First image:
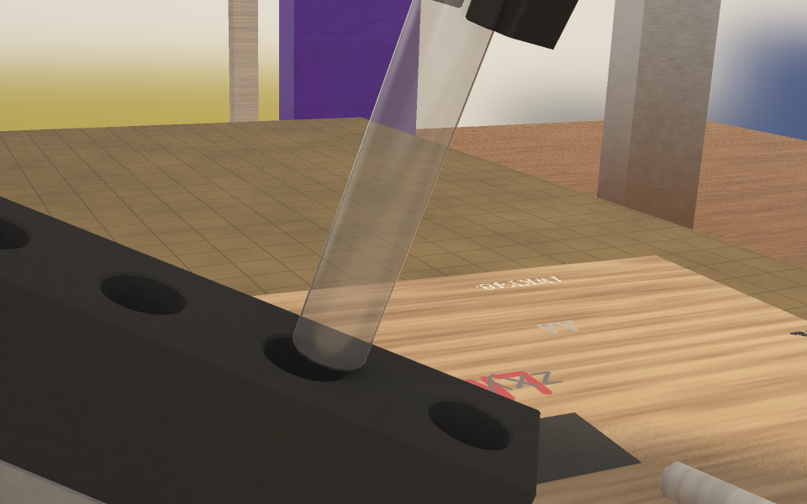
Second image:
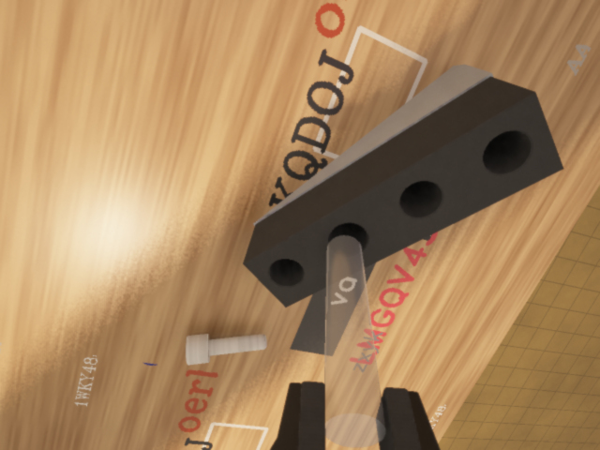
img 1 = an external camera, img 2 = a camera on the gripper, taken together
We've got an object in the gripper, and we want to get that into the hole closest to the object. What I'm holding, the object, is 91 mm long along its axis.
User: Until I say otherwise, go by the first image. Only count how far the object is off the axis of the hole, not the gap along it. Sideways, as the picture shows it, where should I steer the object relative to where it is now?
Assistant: Further left

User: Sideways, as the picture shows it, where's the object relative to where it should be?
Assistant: Too far right

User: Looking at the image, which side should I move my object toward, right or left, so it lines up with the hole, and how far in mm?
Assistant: Left, 4.4 mm

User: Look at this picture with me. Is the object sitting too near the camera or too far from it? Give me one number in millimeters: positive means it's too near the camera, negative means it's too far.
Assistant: -1.7 mm
